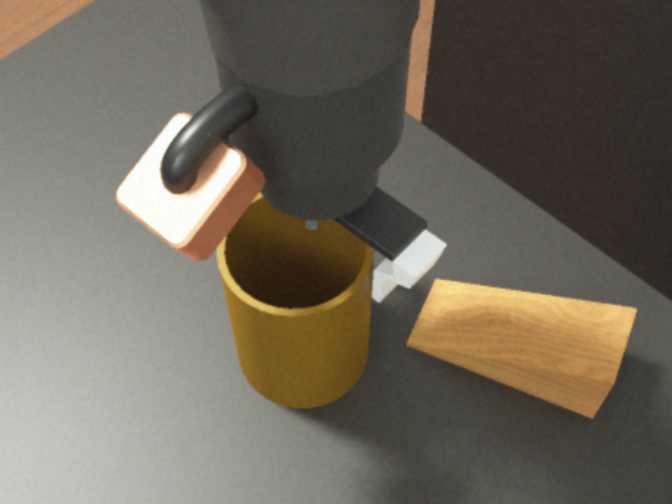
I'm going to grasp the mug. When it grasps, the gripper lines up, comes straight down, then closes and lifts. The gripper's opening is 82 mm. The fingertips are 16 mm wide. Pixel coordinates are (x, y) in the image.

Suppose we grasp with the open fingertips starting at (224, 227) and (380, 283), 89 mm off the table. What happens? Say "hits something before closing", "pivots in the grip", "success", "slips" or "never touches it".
success
